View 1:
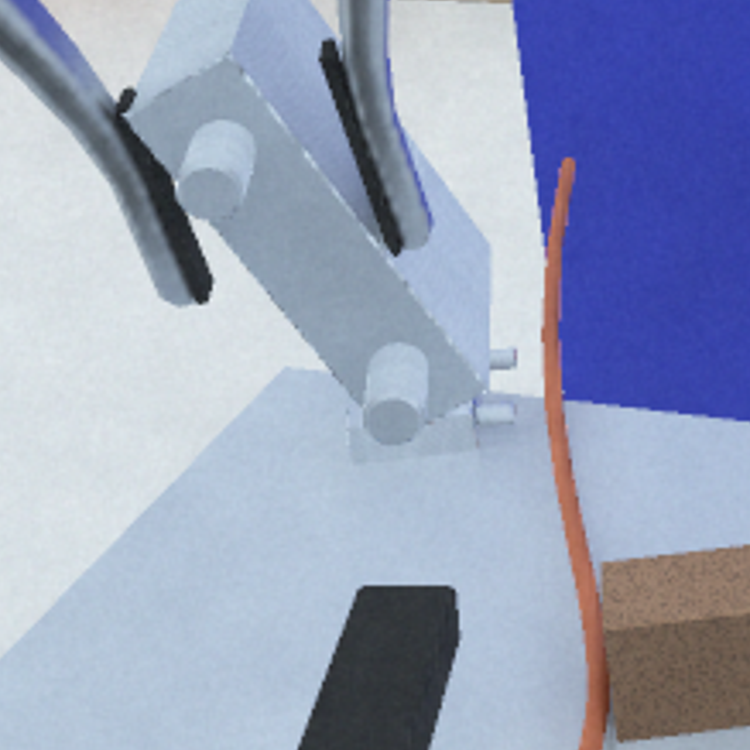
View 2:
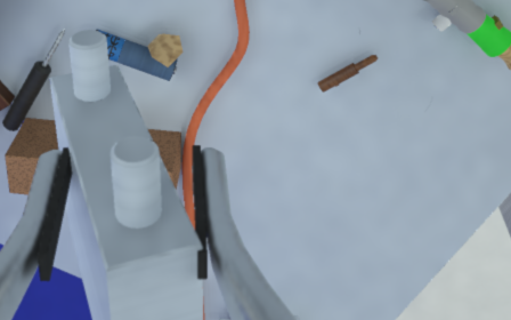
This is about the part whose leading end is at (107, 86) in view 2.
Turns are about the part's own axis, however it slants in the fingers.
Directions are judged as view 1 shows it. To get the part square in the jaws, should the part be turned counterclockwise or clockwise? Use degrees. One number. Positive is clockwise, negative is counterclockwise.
+17
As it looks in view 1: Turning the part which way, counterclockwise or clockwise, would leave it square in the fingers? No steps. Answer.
clockwise
